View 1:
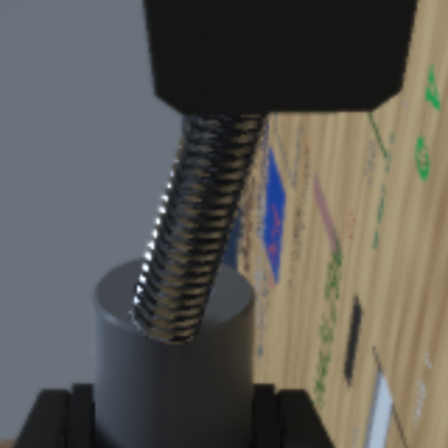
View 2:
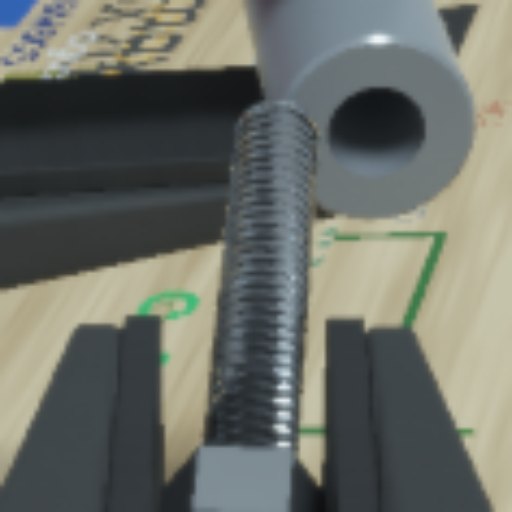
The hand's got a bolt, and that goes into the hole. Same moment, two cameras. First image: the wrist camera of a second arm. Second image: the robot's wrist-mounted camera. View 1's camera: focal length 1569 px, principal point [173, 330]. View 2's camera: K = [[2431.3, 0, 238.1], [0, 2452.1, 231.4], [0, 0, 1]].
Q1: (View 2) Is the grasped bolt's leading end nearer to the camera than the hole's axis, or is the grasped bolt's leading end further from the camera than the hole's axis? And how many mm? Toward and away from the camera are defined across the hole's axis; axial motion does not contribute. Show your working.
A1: View 2: leading end at [277, 131], hole at [376, 132]
View 1: leading end at [163, 323], hole at [173, 290]
Let g be the gap along the axis, d the offset away from view 2's camera, and s the offset to the right in view 2
s ≈ -6.6 mm
In view 2 it looks -2.2 mm out along the axis: 0.46 g + 0.89 d + 0.04 s = -2.2
In view 1 it looks -2.7 mm out along the axis: 0.87 g + 0.13 d + 0.47 s = -2.7
Solving: g = 0.9 mm, d = -2.6 mm
Answer: 2.6 mm nearer

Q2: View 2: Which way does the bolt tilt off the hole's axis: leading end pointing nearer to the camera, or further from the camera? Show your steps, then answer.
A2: Leading end at [277, 131]
30 mm back along its center line: [249, 451]
If it were straight, that would be at [330, 356]
The difference has a component of 80.9 px further from the camera
At about 14.31 px/mm, that's 80.9 / 14.31 = 5.7 mm
Its tail end leans asin(5.7 / 30) = 11° that way, so its leading end points nearer to the camera
Answer: Nearer

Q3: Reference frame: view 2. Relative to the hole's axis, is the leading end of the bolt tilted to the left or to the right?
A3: Right

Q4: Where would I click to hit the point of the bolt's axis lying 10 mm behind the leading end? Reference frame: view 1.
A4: [193, 227]

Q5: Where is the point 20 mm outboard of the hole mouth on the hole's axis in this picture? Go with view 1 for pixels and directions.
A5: [173, 73]

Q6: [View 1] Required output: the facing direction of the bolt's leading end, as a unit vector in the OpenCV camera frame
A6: [-0.24, 0.75, 0.62]

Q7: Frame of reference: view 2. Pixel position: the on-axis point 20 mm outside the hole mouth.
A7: [420, 272]

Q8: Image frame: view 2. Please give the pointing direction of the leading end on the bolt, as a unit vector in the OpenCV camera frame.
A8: [0.07, -0.67, 0.74]

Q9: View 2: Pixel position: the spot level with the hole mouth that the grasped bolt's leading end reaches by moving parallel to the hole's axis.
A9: [276, 125]

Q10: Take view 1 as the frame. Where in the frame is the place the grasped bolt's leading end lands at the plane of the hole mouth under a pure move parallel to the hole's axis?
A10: [164, 332]
